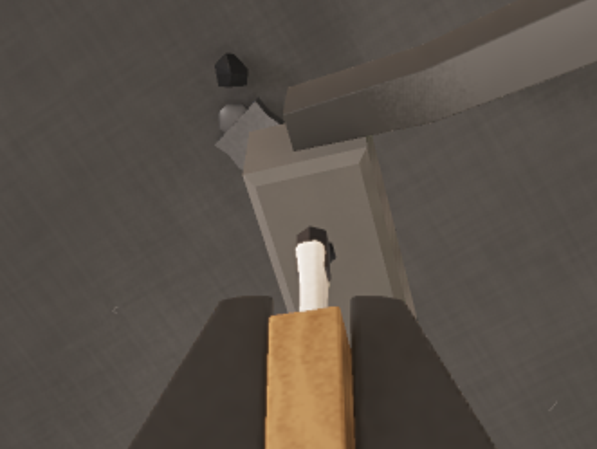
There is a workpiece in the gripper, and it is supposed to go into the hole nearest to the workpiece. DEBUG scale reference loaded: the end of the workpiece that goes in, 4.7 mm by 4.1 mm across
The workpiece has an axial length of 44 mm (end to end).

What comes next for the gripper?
Tilt the workpiece's back end 9° toward the camera, pivoting on its tip. Twist it 3° counterclockwise, as seen from its back end. Move the workpiece 1 mm right and 9 mm away from the camera. Then guide it straight in.
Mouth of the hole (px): [319, 253]
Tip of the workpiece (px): [313, 238]
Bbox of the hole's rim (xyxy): [302, 239, 335, 267]
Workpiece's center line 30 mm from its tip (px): [315, 403]
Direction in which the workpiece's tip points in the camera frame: [-0.01, -0.69, 0.73]
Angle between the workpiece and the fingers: 4°
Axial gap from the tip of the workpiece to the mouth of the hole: 11 mm
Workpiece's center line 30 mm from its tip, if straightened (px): [308, 374]
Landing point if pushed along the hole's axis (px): [314, 198]
